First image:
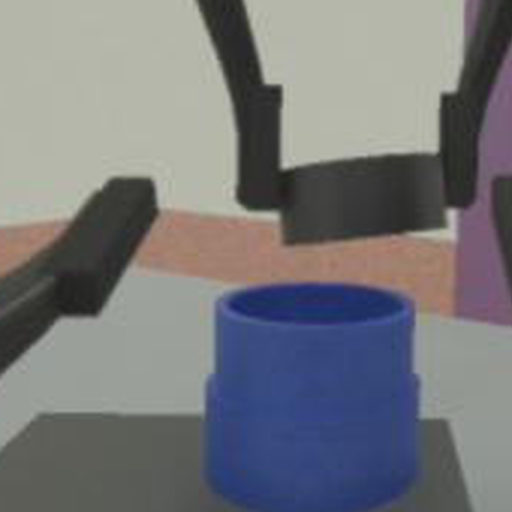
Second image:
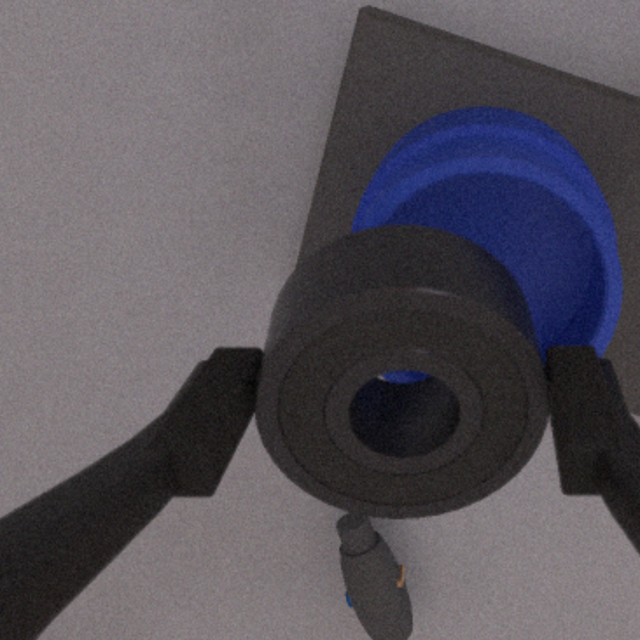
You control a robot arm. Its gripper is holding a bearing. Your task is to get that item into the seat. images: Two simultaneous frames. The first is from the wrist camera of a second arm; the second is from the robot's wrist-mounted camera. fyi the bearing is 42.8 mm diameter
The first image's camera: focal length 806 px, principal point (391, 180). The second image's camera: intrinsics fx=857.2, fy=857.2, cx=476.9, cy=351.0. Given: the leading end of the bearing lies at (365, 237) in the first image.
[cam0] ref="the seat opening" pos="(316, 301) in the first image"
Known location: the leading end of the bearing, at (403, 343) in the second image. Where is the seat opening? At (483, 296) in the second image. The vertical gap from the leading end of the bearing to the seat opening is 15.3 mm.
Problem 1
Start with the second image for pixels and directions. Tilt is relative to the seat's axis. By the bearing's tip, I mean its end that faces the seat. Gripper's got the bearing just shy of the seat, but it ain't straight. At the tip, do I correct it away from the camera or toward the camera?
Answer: Away
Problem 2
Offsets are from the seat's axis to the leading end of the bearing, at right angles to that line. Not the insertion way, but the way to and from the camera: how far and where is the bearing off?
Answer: 3.8 mm too far from the camera
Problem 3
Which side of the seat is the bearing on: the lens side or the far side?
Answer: the far side
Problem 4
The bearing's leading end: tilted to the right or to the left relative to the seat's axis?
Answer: left
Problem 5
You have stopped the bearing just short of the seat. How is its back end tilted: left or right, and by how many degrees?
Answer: Right, 6.0°
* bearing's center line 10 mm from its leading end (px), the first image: (361, 198)
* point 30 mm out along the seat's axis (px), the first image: (319, 181)
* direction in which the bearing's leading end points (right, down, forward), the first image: [0.11, 0.99, -0.06]
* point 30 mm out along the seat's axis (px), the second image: (484, 368)
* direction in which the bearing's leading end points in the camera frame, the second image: [-0.08, -0.57, 0.82]
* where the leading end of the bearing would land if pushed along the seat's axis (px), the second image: (409, 308)
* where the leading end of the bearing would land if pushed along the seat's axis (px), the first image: (364, 296)
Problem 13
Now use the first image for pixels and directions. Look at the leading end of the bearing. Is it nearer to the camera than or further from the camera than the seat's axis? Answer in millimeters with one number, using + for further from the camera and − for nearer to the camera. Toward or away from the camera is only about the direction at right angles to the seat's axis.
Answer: 6.1
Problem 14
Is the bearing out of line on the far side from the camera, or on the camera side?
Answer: On the far side from the camera, 6.1 mm.
